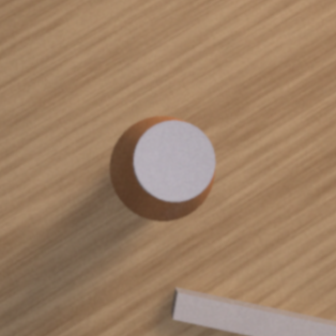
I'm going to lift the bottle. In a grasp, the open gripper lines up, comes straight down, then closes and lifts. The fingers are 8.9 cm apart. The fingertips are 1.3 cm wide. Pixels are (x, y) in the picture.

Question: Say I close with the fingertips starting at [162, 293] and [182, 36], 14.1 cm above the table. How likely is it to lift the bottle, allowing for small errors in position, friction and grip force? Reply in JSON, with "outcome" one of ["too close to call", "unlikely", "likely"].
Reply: {"outcome": "too close to call"}
